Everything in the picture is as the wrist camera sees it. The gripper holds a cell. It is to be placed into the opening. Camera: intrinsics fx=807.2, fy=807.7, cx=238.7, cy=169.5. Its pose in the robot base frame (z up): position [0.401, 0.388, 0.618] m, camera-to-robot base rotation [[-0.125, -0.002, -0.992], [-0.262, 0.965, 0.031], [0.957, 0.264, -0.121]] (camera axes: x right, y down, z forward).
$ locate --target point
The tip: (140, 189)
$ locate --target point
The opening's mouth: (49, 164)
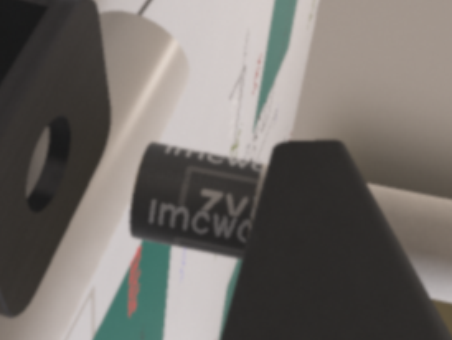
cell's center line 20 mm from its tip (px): (275, 216)
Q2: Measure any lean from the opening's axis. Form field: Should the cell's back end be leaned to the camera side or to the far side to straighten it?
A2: The back end should be leaned 4° to the camera side.
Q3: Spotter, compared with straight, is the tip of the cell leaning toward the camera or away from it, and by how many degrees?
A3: Toward the camera, 4°
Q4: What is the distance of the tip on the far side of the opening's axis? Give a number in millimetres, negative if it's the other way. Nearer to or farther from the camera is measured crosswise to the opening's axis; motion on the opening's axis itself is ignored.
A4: 0
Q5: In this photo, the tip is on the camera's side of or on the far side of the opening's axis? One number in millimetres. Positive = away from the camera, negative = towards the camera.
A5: 0
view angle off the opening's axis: 70°
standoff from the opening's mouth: 14 mm
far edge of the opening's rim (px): (65, 168)
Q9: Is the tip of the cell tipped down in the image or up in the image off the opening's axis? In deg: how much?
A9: 5° down
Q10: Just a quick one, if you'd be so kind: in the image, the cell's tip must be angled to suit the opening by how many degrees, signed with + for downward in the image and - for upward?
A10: -5°
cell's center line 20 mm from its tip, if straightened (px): (273, 226)
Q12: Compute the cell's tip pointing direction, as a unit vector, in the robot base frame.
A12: [0.08, 0.07, -0.99]
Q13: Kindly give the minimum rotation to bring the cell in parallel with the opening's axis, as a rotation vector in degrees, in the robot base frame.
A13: [-4, 4, 0]
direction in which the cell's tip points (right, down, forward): [-0.98, -0.19, 0.05]
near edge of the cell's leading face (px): (132, 186)
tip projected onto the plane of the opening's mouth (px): (50, 163)
